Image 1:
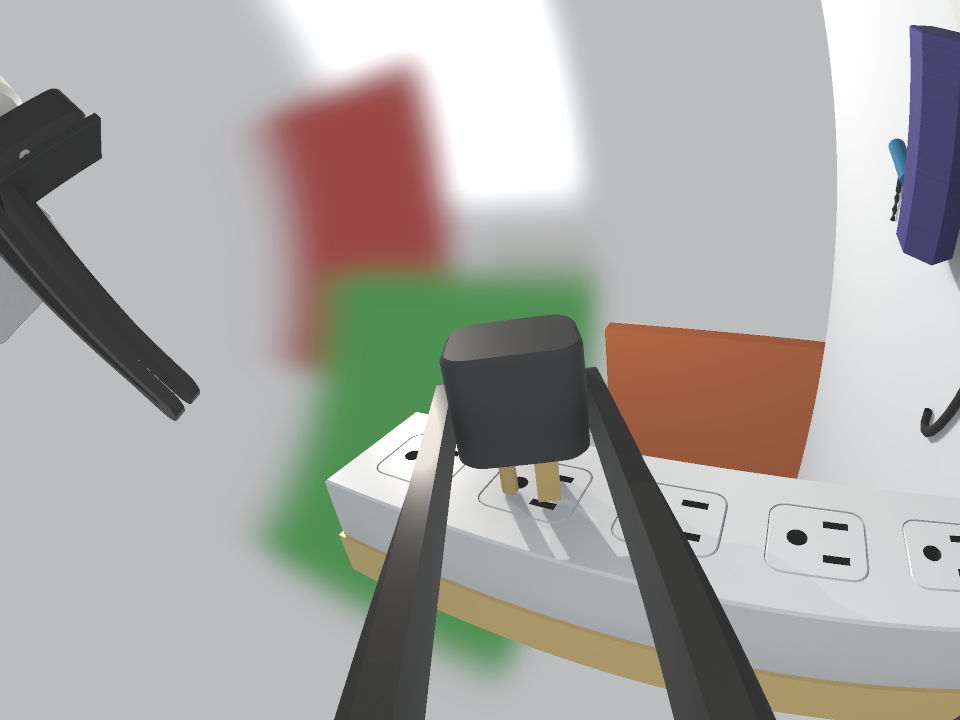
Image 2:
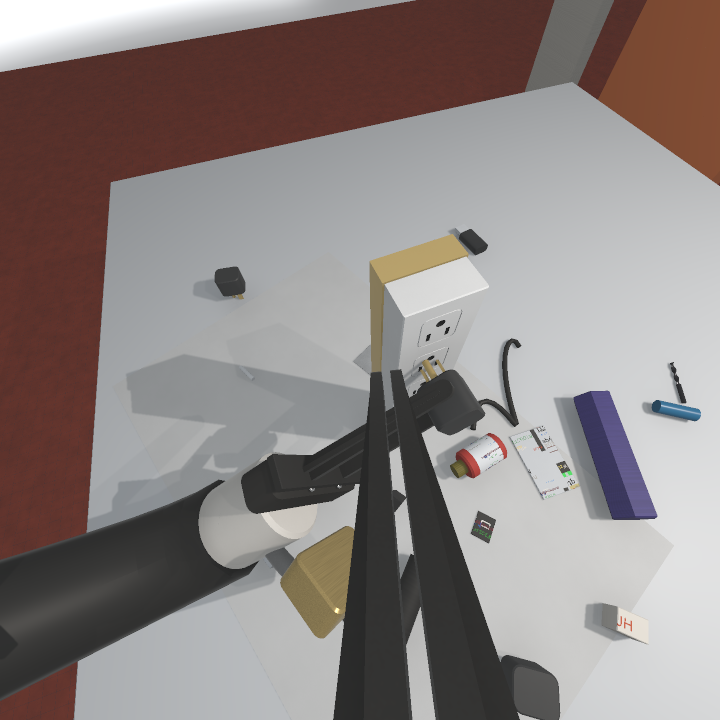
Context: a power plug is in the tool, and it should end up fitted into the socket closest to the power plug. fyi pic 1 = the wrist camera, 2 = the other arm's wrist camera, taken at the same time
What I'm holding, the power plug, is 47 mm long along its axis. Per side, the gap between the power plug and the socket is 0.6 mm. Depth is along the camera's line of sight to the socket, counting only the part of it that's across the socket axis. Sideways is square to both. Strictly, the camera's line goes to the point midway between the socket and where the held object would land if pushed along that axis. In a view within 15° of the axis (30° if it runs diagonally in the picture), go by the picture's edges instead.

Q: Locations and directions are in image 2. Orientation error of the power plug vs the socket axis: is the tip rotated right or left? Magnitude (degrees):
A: 1° left

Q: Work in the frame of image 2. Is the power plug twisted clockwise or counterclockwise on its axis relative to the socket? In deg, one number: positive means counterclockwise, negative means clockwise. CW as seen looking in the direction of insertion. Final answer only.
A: +28

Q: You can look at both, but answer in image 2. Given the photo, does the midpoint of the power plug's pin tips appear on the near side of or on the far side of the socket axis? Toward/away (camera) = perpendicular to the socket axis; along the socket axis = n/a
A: near side

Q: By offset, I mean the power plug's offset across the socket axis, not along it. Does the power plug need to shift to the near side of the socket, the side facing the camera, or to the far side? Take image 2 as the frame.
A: far

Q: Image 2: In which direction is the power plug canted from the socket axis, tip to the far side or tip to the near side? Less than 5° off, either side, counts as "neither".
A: neither
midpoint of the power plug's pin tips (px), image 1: (530, 488)
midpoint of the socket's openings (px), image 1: (536, 487)
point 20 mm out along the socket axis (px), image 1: (531, 428)
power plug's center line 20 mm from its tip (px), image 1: (523, 429)
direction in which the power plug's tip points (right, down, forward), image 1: [0.15, 0.92, 0.36]
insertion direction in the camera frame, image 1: [0.13, 0.92, 0.38]
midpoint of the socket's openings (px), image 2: (429, 362)
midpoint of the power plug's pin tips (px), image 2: (427, 363)
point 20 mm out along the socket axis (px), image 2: (443, 386)
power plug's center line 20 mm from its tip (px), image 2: (441, 387)
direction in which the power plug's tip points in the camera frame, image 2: [-0.37, -0.79, 0.49]
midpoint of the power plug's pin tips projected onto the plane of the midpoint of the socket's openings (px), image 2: (427, 362)
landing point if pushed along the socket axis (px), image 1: (531, 490)

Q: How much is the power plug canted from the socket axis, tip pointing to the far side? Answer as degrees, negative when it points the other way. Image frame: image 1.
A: -1
